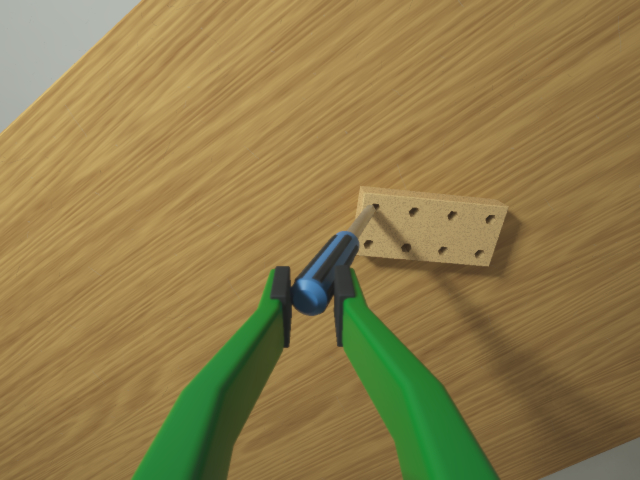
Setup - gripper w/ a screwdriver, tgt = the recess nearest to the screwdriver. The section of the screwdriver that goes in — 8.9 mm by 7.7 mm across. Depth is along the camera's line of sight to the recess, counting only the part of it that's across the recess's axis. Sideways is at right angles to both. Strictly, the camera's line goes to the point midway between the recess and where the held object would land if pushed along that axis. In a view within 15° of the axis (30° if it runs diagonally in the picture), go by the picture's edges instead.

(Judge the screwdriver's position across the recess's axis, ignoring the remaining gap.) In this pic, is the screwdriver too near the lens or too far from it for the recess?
Too near
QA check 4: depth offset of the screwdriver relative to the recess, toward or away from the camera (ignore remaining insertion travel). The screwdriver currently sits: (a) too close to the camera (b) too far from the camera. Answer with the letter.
a
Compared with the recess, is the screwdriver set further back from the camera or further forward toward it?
Further forward
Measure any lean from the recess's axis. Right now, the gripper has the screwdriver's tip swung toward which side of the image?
Right
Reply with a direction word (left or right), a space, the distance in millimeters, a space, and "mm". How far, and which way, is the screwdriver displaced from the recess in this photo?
left 4 mm
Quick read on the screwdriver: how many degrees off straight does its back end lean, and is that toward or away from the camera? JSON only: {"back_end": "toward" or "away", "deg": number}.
{"back_end": "toward", "deg": 13}
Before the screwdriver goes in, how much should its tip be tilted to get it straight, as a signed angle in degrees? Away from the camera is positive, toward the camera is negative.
-13°
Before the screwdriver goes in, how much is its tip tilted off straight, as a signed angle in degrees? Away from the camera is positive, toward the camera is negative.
+13°
